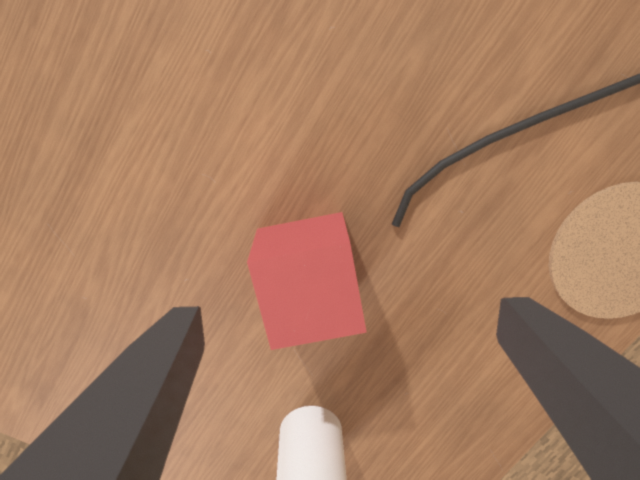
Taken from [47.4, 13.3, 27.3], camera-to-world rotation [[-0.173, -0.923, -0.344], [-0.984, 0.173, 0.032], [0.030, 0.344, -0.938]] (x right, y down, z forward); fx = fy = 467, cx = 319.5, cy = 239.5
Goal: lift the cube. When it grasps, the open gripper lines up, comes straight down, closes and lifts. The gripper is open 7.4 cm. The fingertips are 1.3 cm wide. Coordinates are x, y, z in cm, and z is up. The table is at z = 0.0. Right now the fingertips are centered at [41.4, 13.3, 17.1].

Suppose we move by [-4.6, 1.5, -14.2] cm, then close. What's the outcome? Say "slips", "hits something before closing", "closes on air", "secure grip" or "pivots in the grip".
secure grip
